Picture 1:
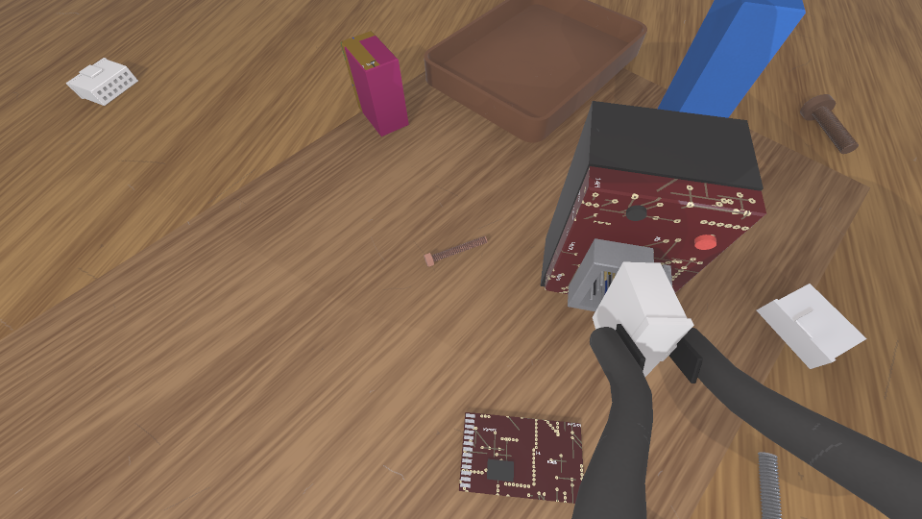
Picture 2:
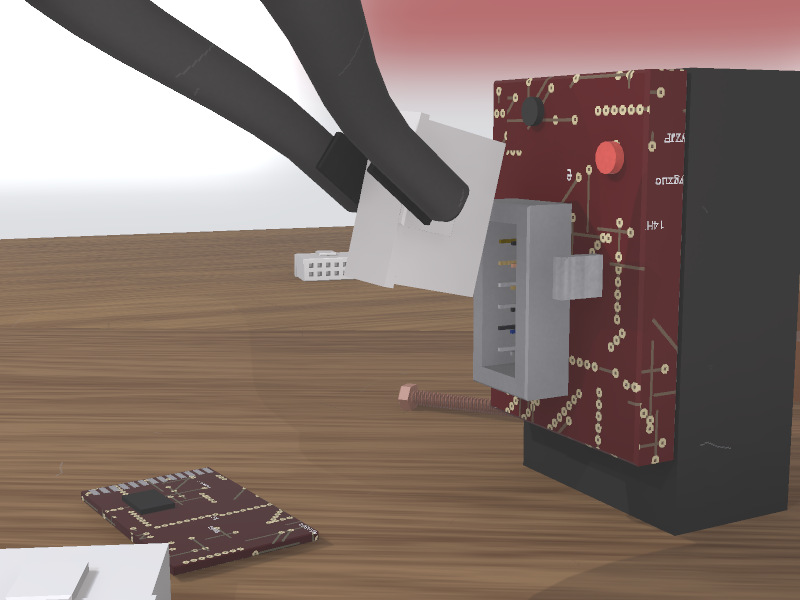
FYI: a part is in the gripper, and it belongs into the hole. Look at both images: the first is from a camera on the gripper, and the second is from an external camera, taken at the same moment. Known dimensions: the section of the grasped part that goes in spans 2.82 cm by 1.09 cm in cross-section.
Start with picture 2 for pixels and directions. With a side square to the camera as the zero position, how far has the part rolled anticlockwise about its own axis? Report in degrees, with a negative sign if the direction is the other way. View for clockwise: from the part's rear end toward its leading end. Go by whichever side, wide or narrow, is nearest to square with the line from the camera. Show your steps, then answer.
Across its leading end, its midline runs from [453, 292] to [485, 141]
Square to the camera, that would run from [451, 291] to [487, 142]
So it's rolled about 2° anticlockwise
=> 2

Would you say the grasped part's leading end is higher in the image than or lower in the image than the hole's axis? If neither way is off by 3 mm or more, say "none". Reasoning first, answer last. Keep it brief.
Leading end at [469, 217], hole at [498, 297]
Gap along the axis ≈ 7.0 mm
Pushed straight in, it lands at [501, 215]
Its miss has a component of 81.8 px toward the top of the picture
Scale that way ≈ 5.31 px/mm
Offset = 81.8 / 5.31 = 15.4 mm
=> higher

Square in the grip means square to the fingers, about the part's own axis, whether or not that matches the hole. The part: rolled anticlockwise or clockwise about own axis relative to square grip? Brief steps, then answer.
Across its leading end, its midline runs from [453, 292] to [485, 141]
Square in the fingers, that would run from [456, 292] to [482, 141]
So it's rolled about 3° clockwise
=> clockwise

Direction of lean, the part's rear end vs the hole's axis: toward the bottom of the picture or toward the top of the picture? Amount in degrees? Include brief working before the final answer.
Leading end at [469, 217]
20 mm back along its center line: [388, 197]
If it were straight, that would be at [372, 221]
The difference has a component of 21.8 px toward the top of the picture
At about 5.77 px/mm, that's 21.8 / 5.77 = 3.8 mm
Its rear end leans asin(3.8 / 20) = 11° that way, so its leading end points toward the bottom of the picture
=> up, 11°

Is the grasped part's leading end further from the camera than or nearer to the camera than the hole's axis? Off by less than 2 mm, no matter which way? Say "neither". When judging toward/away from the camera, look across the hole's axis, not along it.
nearer

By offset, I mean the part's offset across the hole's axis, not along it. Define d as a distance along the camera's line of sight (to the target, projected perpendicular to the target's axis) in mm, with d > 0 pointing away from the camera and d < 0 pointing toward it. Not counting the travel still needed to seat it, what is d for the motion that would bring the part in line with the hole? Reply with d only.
2.8

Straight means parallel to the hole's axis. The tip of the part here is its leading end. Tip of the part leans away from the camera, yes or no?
Yes

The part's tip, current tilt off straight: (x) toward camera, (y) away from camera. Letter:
y
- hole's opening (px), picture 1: [605, 292]
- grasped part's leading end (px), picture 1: [623, 291]
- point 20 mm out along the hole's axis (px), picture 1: [604, 346]
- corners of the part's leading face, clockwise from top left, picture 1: [622, 261], [660, 262], [623, 317], [592, 316]
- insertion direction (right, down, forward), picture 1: [0.20, -0.85, 0.48]
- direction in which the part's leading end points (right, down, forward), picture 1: [-0.01, -0.74, 0.67]
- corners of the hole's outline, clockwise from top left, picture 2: [483, 220], [516, 224], [514, 378], [481, 366]
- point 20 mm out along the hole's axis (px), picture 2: [405, 306]
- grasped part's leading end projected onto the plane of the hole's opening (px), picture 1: [623, 272]
